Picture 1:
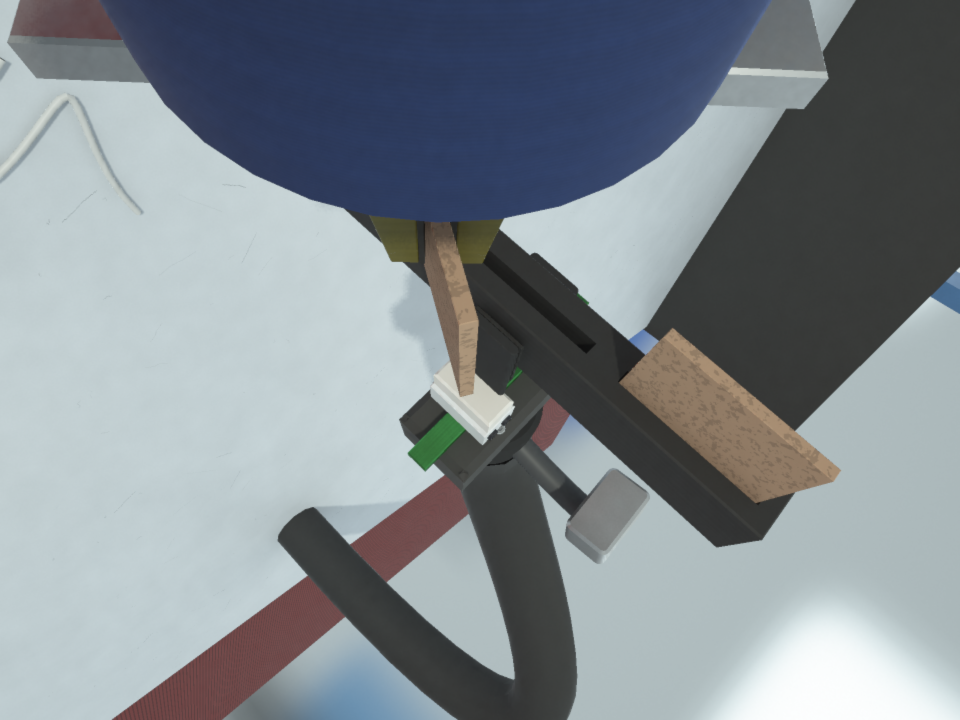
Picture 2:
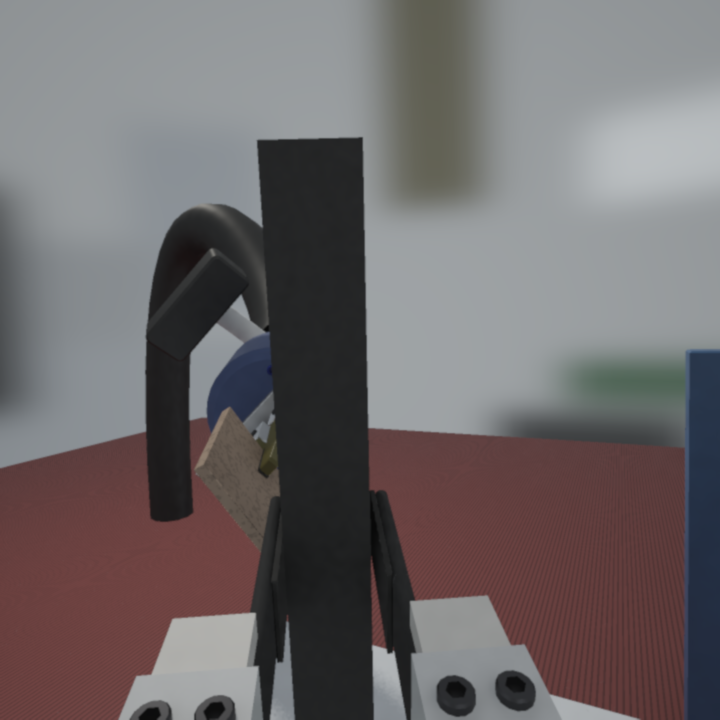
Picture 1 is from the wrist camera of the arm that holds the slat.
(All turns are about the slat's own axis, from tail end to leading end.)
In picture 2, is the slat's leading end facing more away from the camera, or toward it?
Toward
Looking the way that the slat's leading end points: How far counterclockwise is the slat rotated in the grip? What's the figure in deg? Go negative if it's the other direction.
+14
